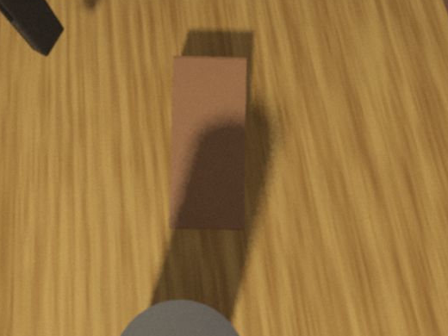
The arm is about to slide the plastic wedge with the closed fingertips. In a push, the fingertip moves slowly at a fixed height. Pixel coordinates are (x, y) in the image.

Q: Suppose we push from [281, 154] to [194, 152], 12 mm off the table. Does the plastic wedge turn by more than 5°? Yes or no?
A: Yes
